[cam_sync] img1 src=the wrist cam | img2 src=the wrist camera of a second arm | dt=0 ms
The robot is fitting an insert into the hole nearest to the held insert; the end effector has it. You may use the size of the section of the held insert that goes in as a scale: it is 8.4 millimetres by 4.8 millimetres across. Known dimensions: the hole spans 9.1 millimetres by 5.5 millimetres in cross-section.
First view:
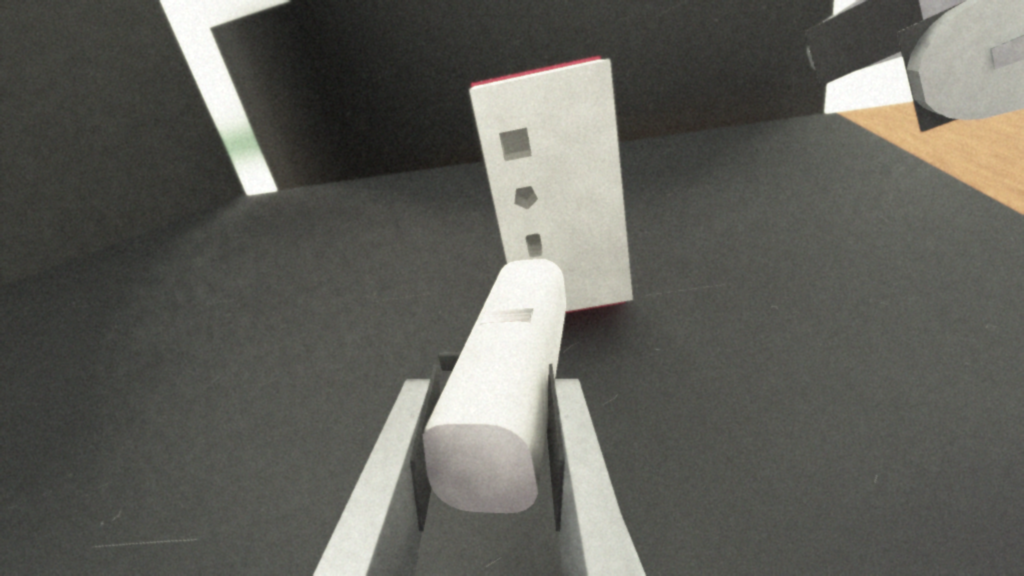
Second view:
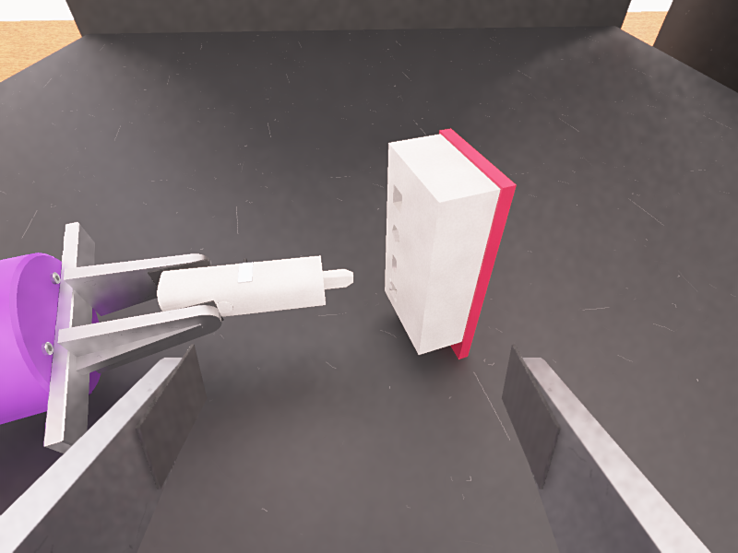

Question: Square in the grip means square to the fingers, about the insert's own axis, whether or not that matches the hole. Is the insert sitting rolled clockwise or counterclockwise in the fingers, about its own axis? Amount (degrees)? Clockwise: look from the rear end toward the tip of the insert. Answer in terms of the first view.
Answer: Counterclockwise, 9°

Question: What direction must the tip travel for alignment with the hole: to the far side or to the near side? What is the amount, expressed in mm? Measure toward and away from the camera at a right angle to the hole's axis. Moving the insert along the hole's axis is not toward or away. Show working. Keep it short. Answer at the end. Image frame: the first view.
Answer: The first view: tip at (538, 272), hole at (534, 245)
The second view: tip at (352, 277), hole at (394, 264)
Let g be the gap along the axis, d the offset away from the first view's camera, and s the offset to the right in the first view
s ≈ 0.2 mm
In the first view it looks 9.1 mm out along the axis: 0.35 g + 0.94 d = 9.1
In the second view it looks 20.5 mm out along the axis: 0.95 g + 0.22 d - 0.2 s = 20.5
Solving: g = 21.2 mm, d = 1.8 mm
Final answer: Near side, 1.8 mm

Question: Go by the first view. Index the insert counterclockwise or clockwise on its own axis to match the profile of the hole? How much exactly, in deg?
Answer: Counterclockwise, 2°
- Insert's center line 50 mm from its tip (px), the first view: (512, 359)
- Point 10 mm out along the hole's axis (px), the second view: (374, 268)
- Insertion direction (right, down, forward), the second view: [0.94, -0.24, 0.23]
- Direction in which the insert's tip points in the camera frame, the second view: [0.99, -0.11, 0.12]
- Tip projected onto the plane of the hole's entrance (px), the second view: (394, 266)
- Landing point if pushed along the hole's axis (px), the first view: (535, 249)
